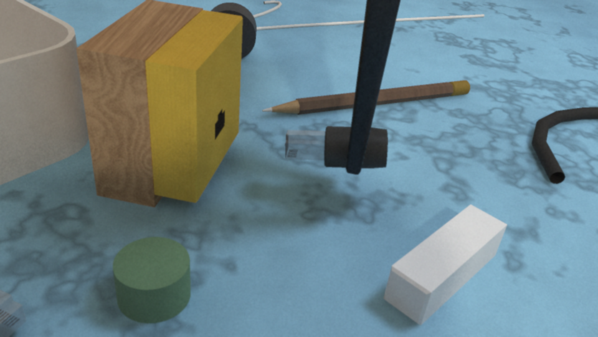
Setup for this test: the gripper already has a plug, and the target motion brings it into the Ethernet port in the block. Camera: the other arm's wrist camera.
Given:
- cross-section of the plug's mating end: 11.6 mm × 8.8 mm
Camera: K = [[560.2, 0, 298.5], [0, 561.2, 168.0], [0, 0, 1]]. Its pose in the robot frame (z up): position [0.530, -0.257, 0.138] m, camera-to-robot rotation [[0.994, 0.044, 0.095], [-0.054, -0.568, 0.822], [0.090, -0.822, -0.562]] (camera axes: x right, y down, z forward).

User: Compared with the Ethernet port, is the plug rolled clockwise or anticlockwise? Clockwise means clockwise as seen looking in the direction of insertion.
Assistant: clockwise
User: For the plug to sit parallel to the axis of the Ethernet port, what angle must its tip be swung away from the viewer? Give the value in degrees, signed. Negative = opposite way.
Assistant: +2
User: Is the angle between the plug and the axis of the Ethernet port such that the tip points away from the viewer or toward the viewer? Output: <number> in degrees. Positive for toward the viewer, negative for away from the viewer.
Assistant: +2
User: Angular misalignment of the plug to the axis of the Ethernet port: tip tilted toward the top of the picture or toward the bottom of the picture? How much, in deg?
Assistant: down, 9°
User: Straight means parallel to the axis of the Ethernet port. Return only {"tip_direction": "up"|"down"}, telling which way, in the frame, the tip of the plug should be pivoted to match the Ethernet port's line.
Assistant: {"tip_direction": "up"}
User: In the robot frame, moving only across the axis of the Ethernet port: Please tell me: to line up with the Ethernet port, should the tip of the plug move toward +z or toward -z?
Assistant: +z
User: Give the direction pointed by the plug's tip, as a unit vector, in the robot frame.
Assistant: [-0.98, 0.14, -0.11]
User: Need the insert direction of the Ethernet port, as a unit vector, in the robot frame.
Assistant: [-0.97, 0.26, 0.00]
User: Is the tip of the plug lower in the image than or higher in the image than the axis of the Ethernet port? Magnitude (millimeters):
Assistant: lower, 3.1 mm
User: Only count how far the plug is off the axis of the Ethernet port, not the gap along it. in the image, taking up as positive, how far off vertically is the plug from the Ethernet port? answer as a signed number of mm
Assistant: -3.1 mm
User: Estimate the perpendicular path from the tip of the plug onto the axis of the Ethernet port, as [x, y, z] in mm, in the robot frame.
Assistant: [0.0, -0.1, 3.7]
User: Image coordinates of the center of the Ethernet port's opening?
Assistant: (219, 124)
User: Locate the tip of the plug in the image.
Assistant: (286, 145)
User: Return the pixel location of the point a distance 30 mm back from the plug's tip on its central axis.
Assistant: (364, 147)
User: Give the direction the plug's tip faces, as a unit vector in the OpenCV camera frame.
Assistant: [-1.00, -0.03, 0.08]
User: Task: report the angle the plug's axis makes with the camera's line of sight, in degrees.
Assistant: 84°
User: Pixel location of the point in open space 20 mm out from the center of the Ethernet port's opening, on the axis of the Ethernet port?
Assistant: (269, 134)
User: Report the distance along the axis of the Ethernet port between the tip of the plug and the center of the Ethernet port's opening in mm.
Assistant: 27.2 mm
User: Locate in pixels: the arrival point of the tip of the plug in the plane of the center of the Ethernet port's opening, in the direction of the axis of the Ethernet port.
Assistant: (219, 132)
